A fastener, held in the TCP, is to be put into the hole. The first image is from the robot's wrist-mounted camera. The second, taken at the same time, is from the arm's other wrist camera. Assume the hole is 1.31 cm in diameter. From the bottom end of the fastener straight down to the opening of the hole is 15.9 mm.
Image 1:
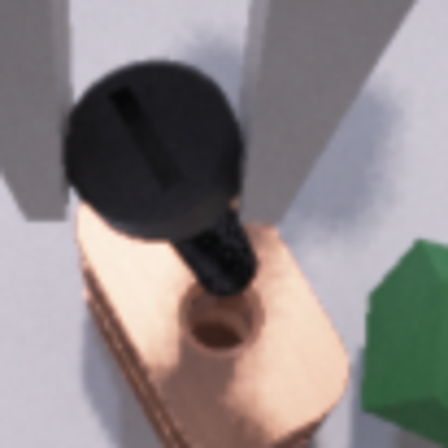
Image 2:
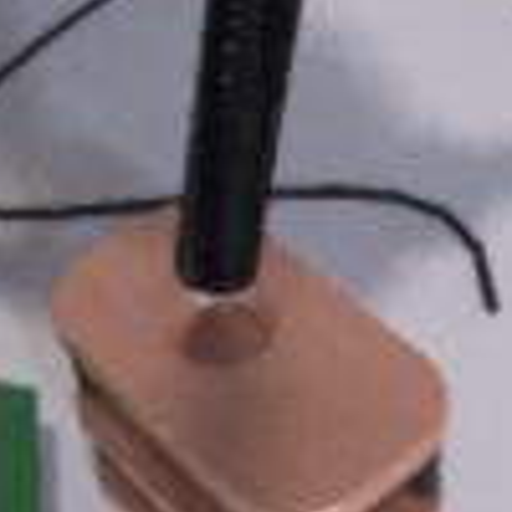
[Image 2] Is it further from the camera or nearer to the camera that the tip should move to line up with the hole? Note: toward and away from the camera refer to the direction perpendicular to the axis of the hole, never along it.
further
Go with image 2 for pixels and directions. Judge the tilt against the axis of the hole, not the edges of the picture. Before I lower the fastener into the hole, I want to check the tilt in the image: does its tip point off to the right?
No
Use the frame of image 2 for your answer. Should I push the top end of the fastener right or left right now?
Left
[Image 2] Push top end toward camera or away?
toward
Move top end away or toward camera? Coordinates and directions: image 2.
toward
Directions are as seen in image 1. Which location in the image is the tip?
(226, 267)
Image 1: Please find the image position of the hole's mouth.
(221, 315)
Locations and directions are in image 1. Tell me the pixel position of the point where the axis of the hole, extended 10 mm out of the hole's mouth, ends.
(224, 299)
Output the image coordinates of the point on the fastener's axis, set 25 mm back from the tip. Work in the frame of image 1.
(203, 229)
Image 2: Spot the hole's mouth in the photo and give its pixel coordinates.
(220, 324)
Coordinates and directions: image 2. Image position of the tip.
(215, 271)
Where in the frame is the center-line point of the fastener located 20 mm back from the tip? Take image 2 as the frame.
(231, 150)
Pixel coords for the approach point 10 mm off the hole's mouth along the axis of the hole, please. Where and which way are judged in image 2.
(213, 278)
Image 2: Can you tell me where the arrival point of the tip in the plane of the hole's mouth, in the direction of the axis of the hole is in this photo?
(226, 346)
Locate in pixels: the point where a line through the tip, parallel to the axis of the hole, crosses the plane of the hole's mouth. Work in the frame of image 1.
(221, 294)
